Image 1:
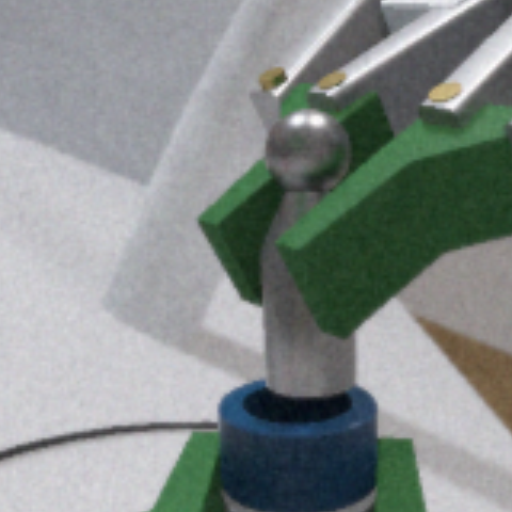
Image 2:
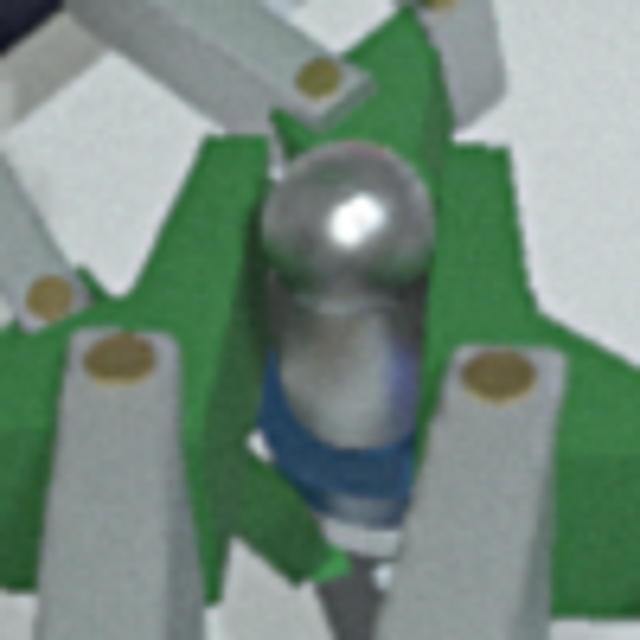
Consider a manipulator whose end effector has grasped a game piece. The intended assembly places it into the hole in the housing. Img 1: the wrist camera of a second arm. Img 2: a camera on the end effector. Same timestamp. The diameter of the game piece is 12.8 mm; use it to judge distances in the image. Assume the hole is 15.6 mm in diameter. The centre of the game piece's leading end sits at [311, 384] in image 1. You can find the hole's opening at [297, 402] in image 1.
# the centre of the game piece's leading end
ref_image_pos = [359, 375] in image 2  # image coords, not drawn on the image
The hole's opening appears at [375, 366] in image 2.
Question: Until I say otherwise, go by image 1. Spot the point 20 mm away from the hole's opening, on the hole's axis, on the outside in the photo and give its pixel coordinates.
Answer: [296, 262]
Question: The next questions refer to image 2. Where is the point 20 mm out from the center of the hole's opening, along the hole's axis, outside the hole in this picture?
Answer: [361, 281]
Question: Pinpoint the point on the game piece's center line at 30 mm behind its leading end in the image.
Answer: [350, 240]
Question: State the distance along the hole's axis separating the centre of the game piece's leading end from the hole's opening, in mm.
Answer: 2.5 mm
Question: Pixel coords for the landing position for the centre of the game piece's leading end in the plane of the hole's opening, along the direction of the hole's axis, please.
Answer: [361, 385]
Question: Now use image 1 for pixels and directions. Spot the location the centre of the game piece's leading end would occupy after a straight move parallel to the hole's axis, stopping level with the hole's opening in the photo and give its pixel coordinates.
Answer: [311, 401]
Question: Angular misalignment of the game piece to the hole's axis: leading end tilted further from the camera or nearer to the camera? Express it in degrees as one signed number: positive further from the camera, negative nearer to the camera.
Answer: -2
